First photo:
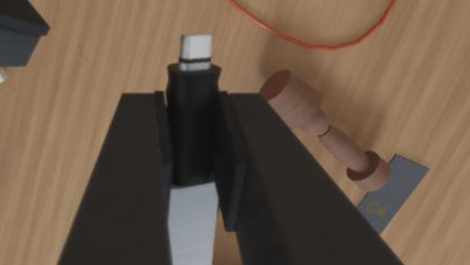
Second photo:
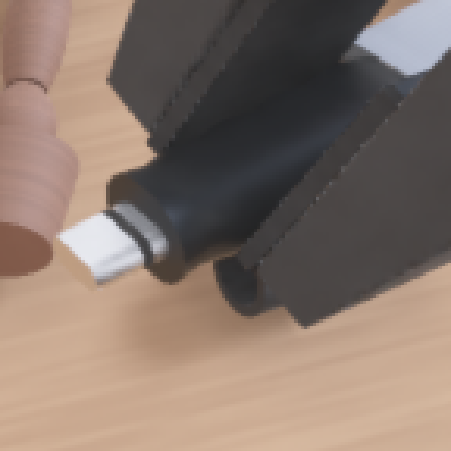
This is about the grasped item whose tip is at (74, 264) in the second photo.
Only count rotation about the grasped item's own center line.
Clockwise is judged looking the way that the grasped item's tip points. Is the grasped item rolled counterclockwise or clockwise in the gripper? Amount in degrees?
23.2 deg clockwise
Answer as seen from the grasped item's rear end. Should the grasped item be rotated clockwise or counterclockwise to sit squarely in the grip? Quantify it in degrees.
23.2 deg counterclockwise
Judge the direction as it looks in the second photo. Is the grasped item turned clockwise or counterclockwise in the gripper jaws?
counterclockwise
